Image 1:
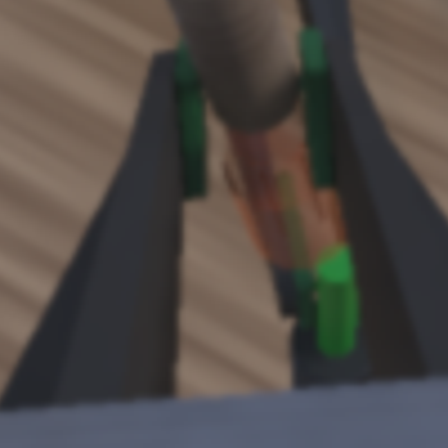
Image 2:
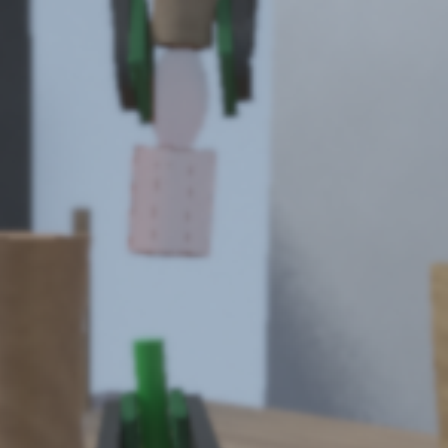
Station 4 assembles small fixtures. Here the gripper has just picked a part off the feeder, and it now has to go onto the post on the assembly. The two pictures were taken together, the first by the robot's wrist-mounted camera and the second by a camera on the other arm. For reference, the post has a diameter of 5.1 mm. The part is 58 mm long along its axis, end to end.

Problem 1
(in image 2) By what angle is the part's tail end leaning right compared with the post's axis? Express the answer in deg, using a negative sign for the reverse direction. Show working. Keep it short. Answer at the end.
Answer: Leading end at (168, 254)
30 mm back along its center line: (181, 55)
If it were straight, that would be at (153, 56)
The difference has a component of 27.7 px right
At about 6.63 px/mm, that's 27.7 / 6.63 = 4.2 mm
Its tail end leans asin(4.2 / 30) = 8° that way, so its leading end points left
Answer: +8

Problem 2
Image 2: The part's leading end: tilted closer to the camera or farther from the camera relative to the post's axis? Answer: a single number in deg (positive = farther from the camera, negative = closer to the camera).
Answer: +1

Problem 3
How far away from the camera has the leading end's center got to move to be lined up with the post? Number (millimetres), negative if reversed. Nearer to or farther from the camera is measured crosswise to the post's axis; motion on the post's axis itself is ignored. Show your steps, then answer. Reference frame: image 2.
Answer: Image 2: leading end at (168, 254), post at (147, 339)
Image 1: leading end at (301, 220), post at (337, 263)
Let g be the gap along the axis, d the offset away from image 2's camera, and s the offset to the right in image 2
s ≈ 4.3 mm
In image 2 it looks 13.0 mm out along the axis: 0.99 g + 0.12 d = 13.0
In image 1 it looks 4.9 mm out along the axis: 0.41 g - 0.9 d - 0.18 s = 4.9
Solving: g = 13.2 mm, d = -0.3 mm
Answer: +0.3
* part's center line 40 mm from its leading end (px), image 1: (239, 49)
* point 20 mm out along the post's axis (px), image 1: (337, 191)
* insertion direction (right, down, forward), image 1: [0.02, 0.52, 0.85]
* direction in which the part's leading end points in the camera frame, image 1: [0.16, 0.51, 0.84]
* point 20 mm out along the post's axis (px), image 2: (137, 211)
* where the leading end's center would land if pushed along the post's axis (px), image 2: (175, 337)
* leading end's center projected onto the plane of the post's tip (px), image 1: (302, 266)
